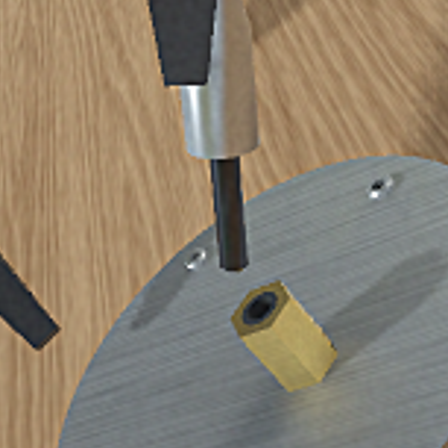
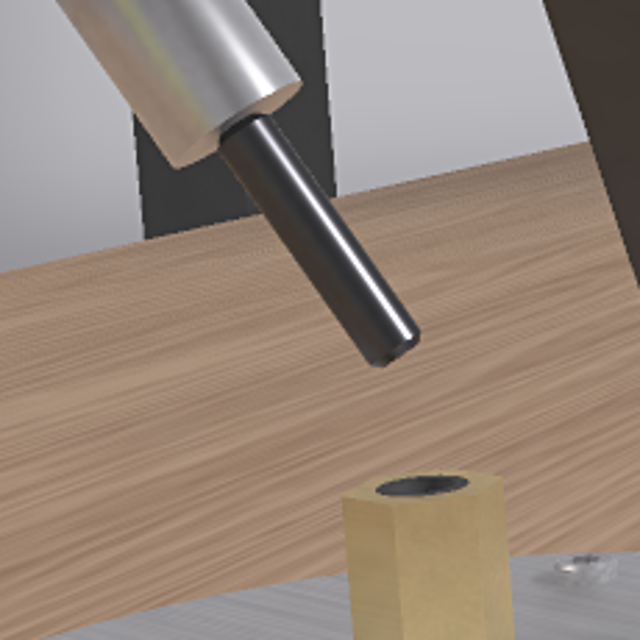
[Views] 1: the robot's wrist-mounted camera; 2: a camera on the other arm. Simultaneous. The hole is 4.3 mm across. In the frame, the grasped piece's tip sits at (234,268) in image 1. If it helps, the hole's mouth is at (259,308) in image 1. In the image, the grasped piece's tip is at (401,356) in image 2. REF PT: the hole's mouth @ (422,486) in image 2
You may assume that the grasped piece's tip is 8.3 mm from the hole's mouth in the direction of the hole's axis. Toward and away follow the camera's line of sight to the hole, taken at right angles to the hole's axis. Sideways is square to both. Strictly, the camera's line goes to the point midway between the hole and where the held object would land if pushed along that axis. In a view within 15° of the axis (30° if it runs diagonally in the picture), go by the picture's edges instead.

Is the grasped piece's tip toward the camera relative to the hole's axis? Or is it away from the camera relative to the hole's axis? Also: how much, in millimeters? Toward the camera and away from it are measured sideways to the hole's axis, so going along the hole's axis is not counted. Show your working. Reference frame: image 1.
Image 1: bottom at (234,268), hole at (259,308)
Image 2: bottom at (401,356), hole at (422,486)
Let g be the gap along the axis, d the offset away from image 1's camera, and s the offset to the right in image 1
s ≈ 1.0 mm
In image 1 it looks 6.3 mm out along the axis: 0.83 g + 0.55 d = 6.3
In image 2 it looks 8.4 mm out along the axis: 0.98 g - 0.2 d + 0.06 s = 8.4
Solving: g = 8.3 mm, d = -1.1 mm
Answer: Toward, 1.1 mm

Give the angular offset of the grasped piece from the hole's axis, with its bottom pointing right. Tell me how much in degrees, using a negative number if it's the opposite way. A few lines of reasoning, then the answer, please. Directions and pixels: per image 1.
Bottom at (234,268)
30 mm back along its center line: (214,56)
If it were straight, that would be at (99,113)
The difference has a component of 125.0 px right
At about 7.92 px/mm, that's 125.0 / 7.92 = 15.8 mm
Its top leans asin(15.8 / 30) = 32° that way, so its bottom points left
Answer: -32
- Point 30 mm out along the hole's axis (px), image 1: (130,161)
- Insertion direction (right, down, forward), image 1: [0.59, 0.68, 0.43]
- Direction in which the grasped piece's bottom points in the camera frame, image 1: [0.10, 0.92, 0.37]
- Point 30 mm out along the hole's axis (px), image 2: (385,16)
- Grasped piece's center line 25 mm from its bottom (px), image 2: (174,34)
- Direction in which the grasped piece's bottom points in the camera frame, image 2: [0.57, 0.82, 0.04]
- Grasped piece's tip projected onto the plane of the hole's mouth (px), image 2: (411,482)
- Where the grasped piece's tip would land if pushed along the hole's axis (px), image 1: (268,306)

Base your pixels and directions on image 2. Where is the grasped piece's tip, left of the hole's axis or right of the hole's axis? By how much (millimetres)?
Left, 0.7 mm

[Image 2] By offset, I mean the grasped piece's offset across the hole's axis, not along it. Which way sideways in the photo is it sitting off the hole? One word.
left
